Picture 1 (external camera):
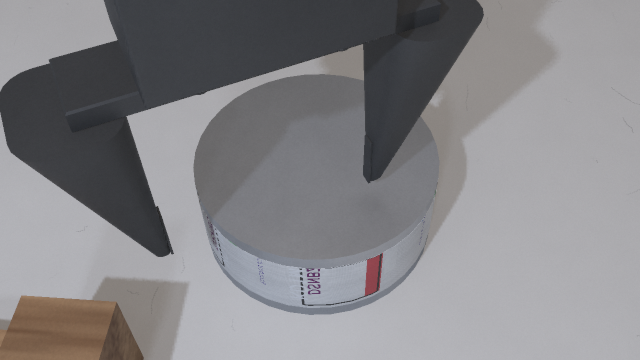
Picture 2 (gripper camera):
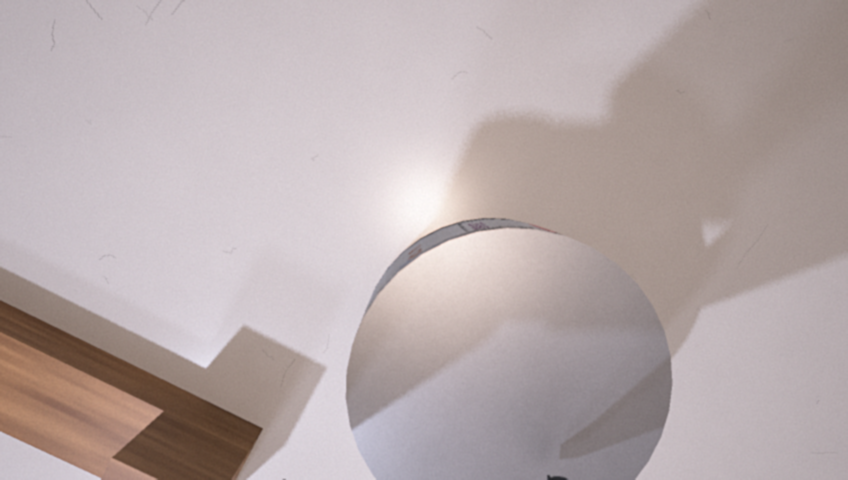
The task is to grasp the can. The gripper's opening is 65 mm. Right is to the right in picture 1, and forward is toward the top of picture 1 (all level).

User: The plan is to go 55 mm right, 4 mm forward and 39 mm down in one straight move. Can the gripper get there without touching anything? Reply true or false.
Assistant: false
